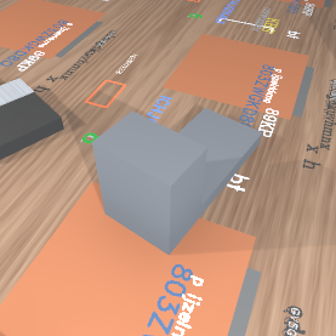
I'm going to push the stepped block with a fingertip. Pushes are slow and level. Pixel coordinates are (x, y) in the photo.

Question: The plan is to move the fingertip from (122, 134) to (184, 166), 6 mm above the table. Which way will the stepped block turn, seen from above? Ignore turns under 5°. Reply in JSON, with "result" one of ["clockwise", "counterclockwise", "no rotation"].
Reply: {"result": "clockwise"}
